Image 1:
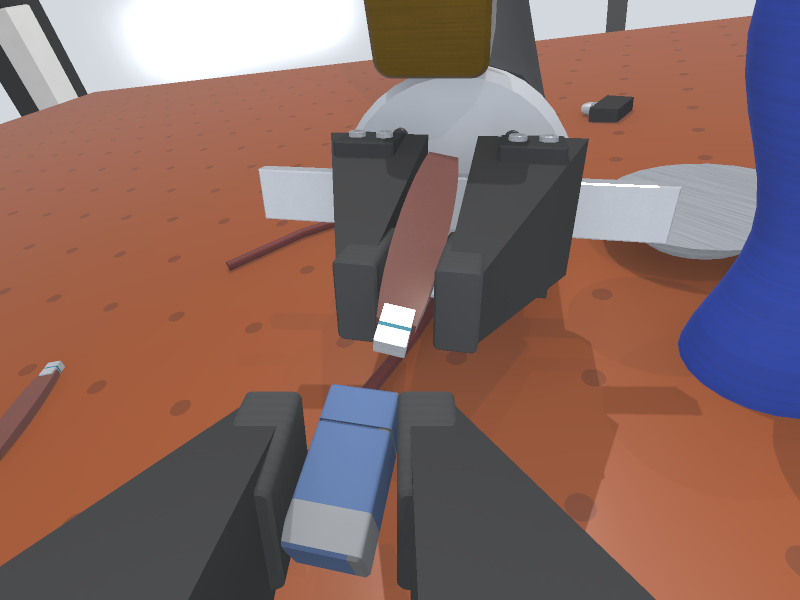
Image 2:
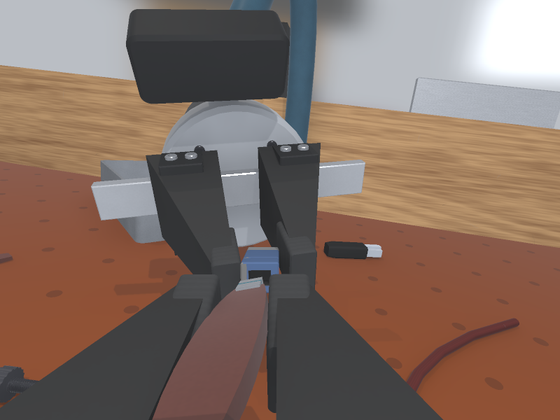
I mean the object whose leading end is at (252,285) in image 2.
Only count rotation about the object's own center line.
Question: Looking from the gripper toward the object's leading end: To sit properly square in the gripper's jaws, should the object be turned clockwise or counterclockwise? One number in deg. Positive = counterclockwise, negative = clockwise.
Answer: -10
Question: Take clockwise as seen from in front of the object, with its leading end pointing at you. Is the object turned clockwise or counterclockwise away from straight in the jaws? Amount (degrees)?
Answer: 10° clockwise
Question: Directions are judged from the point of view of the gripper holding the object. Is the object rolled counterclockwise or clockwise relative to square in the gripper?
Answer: counterclockwise
